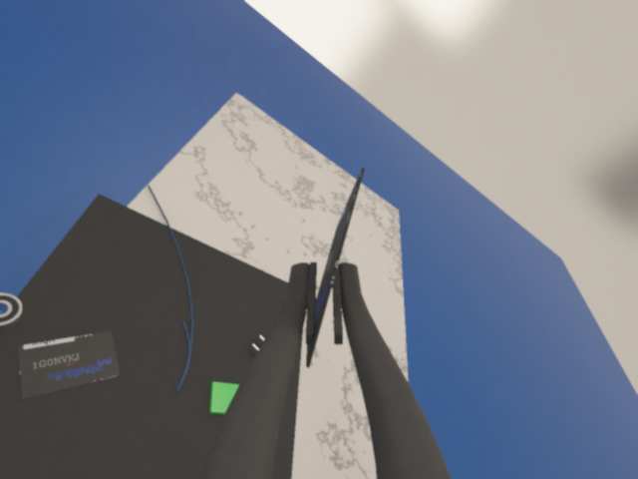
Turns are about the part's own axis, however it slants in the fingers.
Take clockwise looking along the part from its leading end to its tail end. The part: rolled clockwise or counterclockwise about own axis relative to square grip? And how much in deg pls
16° counterclockwise
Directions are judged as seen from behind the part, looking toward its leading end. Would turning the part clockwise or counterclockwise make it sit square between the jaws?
counterclockwise
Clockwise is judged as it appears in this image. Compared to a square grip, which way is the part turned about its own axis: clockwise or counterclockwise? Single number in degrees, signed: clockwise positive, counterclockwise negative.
16
